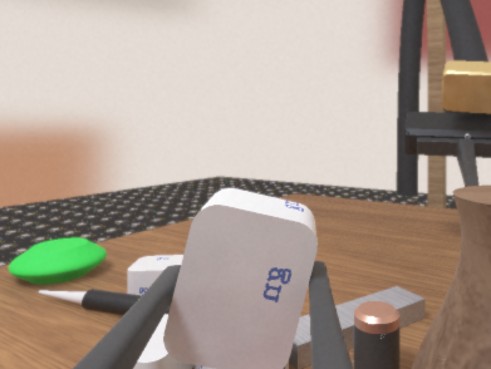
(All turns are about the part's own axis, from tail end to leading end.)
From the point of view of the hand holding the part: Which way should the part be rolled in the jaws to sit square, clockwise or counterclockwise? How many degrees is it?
14° counterclockwise

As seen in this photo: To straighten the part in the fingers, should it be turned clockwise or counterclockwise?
counterclockwise

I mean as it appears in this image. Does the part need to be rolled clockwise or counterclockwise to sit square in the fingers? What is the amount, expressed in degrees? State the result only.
14° counterclockwise
